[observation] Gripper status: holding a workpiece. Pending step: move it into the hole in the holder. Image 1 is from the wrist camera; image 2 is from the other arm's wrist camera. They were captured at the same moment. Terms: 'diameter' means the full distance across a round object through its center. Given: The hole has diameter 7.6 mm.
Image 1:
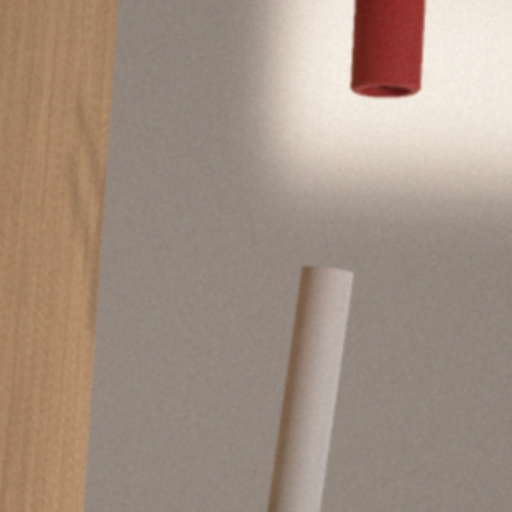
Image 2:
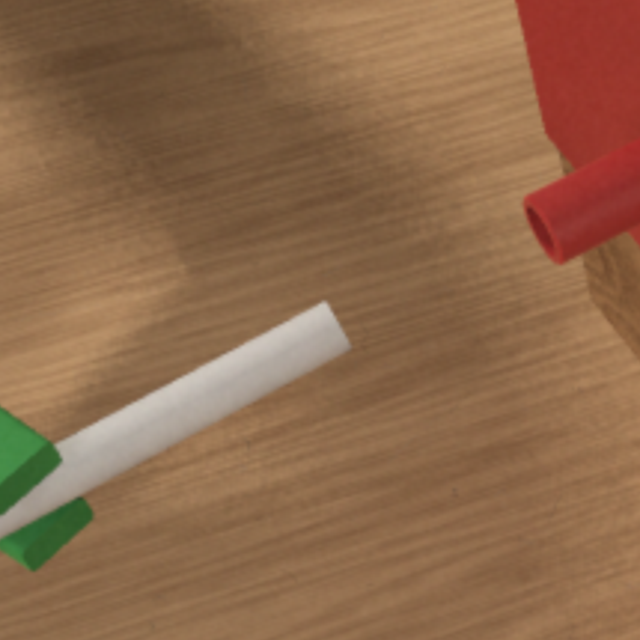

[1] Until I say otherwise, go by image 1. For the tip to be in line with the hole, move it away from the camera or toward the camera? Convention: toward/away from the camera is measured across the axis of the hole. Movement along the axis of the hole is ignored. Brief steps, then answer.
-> Image 1: tip at (327, 270), hole at (385, 91)
Image 2: tip at (339, 324), hole at (541, 231)
Let g be the gap along the axis, d the offset away from image 1's camera, and s the offset to the right in image 1
s ≈ -7.0 mm
In image 1 it looks 24.7 mm out along the axis: 0.98 g + 0.21 d = 24.7
In image 2 it looks -1.1 mm across the axis (down is positive): 0.66 d - 0.75 s = -1.1
Solving: g = 27.3 mm, d = -9.6 mm
Final answer: away

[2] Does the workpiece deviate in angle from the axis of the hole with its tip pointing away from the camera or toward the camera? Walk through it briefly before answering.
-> If it were straight, the workpiece would be seen about 87° from end-on
It's seen about 84° from end-on
Its tail end leans 87 - 84 = 3° toward the camera, so its tip points away from the camera
Final answer: away

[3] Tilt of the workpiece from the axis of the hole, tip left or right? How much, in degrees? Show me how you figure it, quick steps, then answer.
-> Tip at (327, 270)
30 mm back along its center line: (297, 480)
If it were straight, that would be at (317, 480)
The difference has a component of 18.9 px left
At about 7.07 px/mm, that's 18.9 / 7.07 = 2.7 mm
Its tail end leans asin(2.7 / 30) = 5° that way, so its tip points right
Final answer: 5 degrees right

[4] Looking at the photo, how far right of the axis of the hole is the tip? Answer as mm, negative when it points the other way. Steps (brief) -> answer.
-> Tip at (327, 270), hole at (385, 91)
Gap along the axis ≈ 27.4 mm
Pushed straight in, it lands at (337, 75)
Its miss has a component of 48.5 px left
Scale that way ≈ 6.97 px/mm
Offset = 48.5 / 6.97 = 7.0 mm
Final answer: -7.0
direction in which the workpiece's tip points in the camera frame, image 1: [0.14, -0.99, 0.01]
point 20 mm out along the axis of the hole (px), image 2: (405, 300)
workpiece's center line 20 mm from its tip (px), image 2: (199, 399)
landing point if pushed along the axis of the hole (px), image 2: (520, 232)
